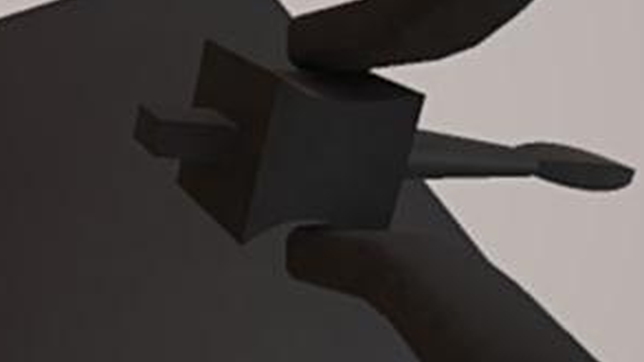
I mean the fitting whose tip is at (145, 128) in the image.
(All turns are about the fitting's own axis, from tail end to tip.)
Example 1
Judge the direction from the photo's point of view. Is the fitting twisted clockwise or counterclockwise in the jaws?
Clockwise
